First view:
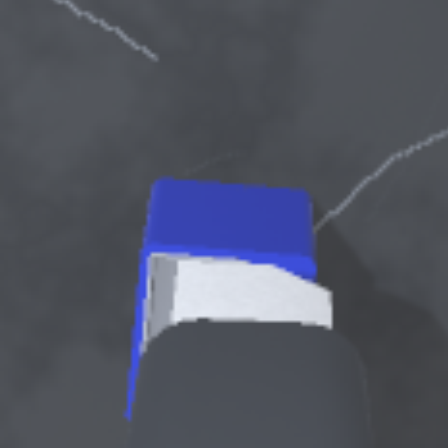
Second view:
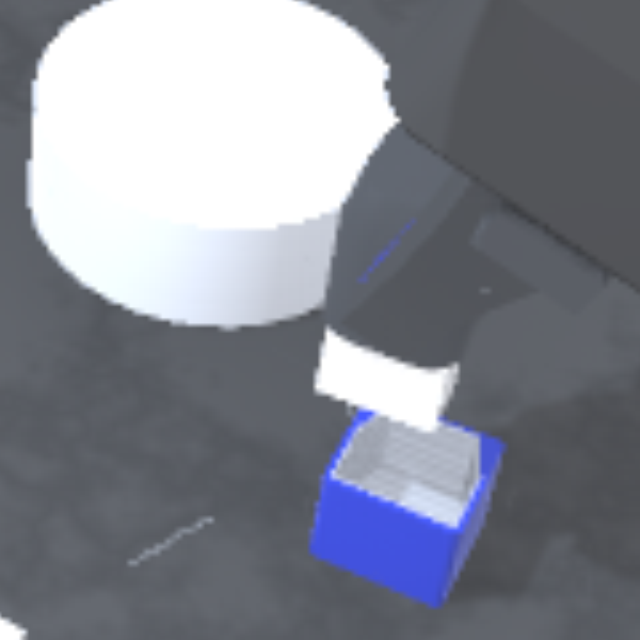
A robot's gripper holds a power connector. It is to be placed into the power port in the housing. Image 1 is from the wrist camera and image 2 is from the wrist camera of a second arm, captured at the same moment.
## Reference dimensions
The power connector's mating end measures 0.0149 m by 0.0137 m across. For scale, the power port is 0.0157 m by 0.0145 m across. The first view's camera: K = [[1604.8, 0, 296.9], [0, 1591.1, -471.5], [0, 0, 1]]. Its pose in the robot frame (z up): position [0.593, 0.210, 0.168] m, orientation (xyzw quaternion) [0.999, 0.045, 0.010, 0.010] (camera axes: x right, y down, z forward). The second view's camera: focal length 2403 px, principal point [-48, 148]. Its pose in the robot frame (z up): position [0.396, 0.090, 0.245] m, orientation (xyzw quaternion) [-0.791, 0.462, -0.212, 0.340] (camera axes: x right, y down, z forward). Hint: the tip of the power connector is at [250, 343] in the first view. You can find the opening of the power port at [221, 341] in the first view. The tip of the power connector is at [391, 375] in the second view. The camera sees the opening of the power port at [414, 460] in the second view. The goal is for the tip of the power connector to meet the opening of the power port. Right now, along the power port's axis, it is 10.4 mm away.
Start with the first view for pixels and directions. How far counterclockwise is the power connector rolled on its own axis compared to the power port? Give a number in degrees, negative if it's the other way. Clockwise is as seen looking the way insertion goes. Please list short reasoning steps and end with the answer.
Across its tip, its midline runs from [174, 340] to [326, 346]
Matched to the power port, that would run from [174, 337] to [326, 349]
So it's rolled about 2° counterclockwise
=> +2

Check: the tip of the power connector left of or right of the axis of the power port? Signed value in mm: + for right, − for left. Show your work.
Tip at [250, 343], power port at [221, 341]
Gap along the axis ≈ 10.4 mm
Pushed straight in, it lands at [251, 286]
Its miss has a component of 28.6 px right
Scale that way ≈ 10.4 px/mm
Offset = 28.6 / 10.4 = 2.8 mm
=> +2.8

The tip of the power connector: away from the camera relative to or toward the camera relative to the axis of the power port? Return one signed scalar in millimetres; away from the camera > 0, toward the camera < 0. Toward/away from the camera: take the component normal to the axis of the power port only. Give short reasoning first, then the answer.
The first view: tip at [250, 343], power port at [221, 341]
The second view: tip at [391, 375], power port at [414, 460]
Let g be the gap along the axis, d the offset away from the first view's camera, and s the offset to the right in the first view
s ≈ 2.7 mm
In the first view it looks 0.0 mm out along the axis: 0.47 g + 0.88 d - 0.01 s = 0.0
In the second view it looks 9.5 mm out along the axis: 0.66 g - 0.1 d + 0.74 s = 9.5
Solving: g = 10.5 mm, d = -5.6 mm
=> -5.6

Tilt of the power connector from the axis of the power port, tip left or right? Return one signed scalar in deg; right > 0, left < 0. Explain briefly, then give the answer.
Tip at [250, 343]
10 mm back along its center line: [249, 407]
If it were straight, that would be at [249, 407]
The difference has a component of 0.0 px right
At about 11.97 px/mm, that's 0.0 / 11.97 = 0.0 mm
Its back end leans asin(0.0 / 10) = 0° that way
=> 0
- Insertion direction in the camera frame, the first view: [-0.02, -0.02, 1.00]
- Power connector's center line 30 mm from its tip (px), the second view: [429, 199]
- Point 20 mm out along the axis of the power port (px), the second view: [440, 351]
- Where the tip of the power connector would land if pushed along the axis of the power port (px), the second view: [379, 430]
